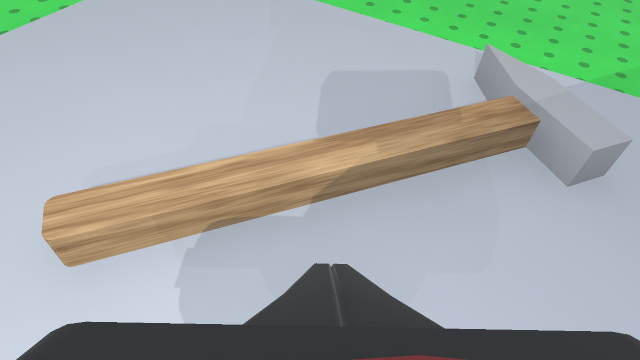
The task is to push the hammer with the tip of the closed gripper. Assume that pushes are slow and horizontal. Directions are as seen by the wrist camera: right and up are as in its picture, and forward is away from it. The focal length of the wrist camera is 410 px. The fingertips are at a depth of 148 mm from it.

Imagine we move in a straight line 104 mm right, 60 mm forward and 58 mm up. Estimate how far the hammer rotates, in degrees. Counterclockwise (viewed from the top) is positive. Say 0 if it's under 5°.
0

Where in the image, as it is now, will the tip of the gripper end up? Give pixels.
(533, 131)
